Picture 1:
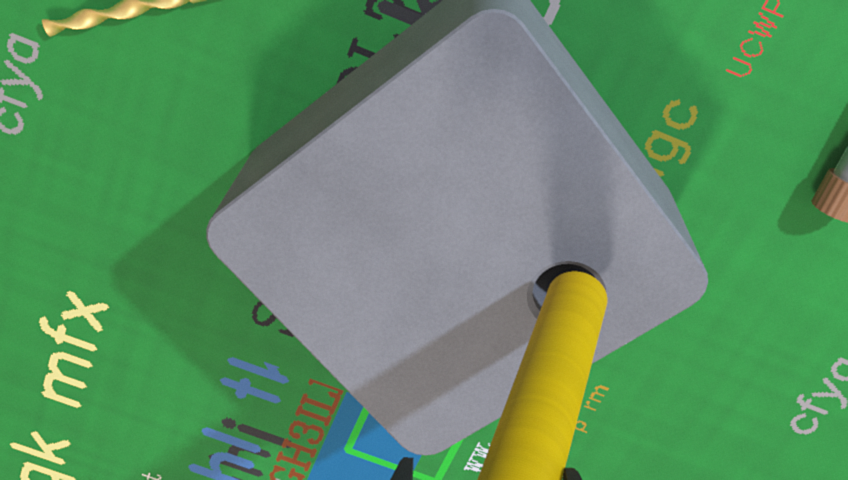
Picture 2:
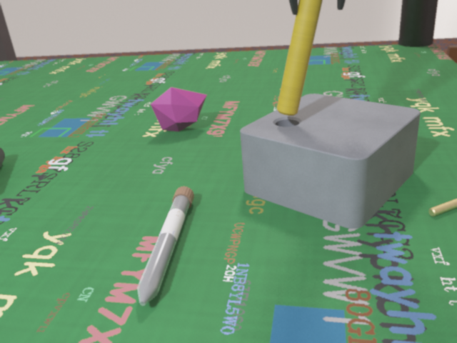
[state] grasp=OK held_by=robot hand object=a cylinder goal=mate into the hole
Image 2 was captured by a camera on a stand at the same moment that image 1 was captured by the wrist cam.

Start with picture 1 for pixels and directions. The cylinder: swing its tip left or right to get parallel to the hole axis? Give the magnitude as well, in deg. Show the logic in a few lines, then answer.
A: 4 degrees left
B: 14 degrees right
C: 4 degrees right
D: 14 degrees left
Tip at (578, 294)
50 mm back along its center line: (531, 443)
If it were straight, that would be at (606, 445)
The difference has a component of 73.7 px left
At about 6.05 px/mm, that's 73.7 / 6.05 = 12.2 mm
Its rear end leans asin(12.2 / 50) = 14° that way, so its tip points right
=> D
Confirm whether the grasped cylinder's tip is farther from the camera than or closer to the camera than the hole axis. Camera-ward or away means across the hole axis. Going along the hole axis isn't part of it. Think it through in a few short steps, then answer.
Picture 1: tip at (578, 294), hole at (566, 295)
Picture 2: tip at (286, 113), hole at (287, 121)
Let g be the gap along the axis, d the offset away from picture 1's camera, and s the offset to the right in picture 1
s ≈ 2.6 mm
In picture 1 it looks 0.0 mm out along the axis: 0.51 g + 0.86 d - 0.01 s = 0.0
In picture 2 it looks 4.9 mm out along the axis: 0.94 g + 0.31 d - 0.18 s = 4.9
Solving: g = 7.1 mm, d = -4.2 mm
=> Closer
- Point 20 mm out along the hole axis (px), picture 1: (574, 345)
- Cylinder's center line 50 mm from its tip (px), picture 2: (305, 26)
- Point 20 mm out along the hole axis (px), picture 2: (286, 90)
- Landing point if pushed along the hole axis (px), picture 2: (286, 124)
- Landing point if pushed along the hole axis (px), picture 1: (575, 278)
